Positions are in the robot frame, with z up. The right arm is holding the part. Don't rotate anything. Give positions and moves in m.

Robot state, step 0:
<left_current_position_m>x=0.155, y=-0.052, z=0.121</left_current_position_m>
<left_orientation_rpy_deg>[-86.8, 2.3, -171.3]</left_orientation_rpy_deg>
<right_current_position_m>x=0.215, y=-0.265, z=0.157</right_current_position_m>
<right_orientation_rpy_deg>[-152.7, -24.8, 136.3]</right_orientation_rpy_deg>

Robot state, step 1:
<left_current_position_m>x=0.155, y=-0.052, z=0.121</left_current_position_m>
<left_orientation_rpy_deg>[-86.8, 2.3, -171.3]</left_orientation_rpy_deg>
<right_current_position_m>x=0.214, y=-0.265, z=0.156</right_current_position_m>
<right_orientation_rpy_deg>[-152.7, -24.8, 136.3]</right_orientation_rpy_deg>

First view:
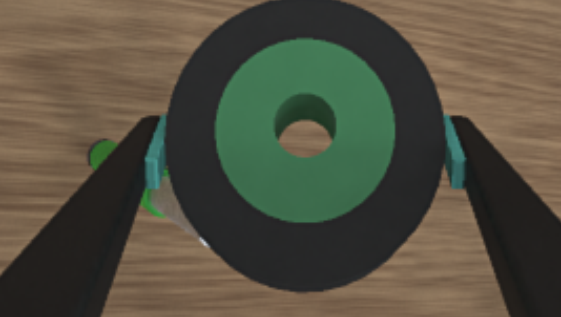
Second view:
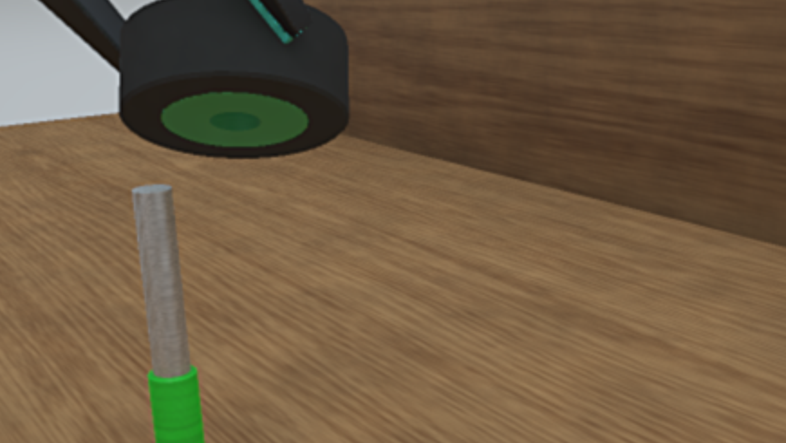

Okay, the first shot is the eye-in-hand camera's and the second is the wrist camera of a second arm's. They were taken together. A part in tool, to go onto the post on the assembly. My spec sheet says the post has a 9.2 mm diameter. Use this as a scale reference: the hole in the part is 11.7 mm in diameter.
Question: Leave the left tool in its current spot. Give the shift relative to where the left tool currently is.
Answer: x=0.000, y=0.000, z=0.000
